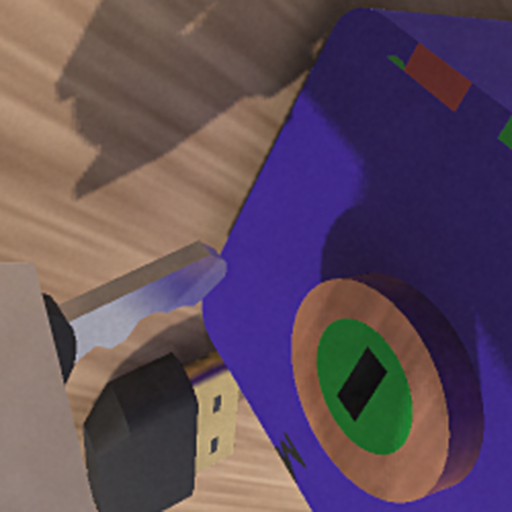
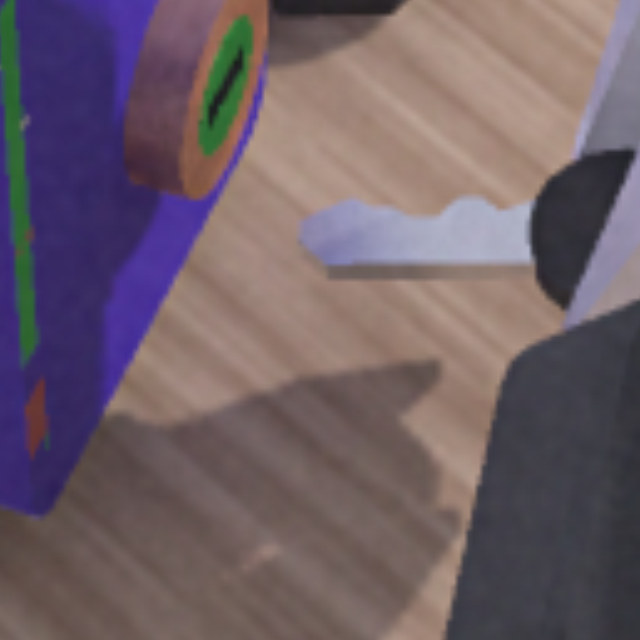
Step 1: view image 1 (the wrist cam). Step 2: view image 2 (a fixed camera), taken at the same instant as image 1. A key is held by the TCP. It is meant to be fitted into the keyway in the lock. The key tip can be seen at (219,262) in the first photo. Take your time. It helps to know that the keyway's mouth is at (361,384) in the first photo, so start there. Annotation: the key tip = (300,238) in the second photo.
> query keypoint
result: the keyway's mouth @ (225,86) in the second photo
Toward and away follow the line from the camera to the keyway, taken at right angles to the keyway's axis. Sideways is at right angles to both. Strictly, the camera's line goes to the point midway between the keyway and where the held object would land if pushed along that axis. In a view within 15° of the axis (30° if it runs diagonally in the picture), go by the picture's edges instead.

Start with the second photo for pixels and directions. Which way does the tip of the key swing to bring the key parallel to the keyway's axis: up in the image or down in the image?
Up

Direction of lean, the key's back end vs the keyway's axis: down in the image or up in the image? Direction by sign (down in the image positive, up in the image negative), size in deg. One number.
-16.2

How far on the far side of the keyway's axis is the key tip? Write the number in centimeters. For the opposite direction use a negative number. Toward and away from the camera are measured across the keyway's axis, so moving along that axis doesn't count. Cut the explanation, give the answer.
+1.6

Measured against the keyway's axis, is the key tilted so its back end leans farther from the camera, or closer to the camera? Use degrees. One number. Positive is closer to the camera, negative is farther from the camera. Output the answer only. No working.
-6.6
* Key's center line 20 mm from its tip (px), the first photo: (95,322)
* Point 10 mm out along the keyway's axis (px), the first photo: (302,399)
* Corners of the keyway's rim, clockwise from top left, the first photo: (367,345), (388,371), (355,422), (336,395)
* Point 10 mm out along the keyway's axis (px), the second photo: (318,112)
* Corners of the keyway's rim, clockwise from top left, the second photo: (242,42), (242,67), (209,129), (208,105)
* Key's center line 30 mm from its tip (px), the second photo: (590,236)
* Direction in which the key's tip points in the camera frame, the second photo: [-0.98, -0.03, 0.20]
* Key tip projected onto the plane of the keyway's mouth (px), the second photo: (230,218)
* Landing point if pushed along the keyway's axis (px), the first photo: (262,256)

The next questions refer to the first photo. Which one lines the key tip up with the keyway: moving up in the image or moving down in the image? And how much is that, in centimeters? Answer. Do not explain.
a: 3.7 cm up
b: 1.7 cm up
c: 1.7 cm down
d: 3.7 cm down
c
